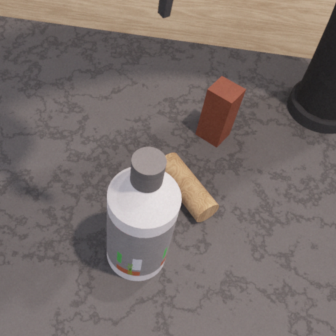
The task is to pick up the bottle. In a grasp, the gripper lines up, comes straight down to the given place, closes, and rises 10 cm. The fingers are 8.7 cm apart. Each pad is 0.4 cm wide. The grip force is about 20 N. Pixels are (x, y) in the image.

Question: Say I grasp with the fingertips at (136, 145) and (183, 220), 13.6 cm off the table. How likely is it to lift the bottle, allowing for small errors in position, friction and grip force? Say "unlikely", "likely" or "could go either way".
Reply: unlikely
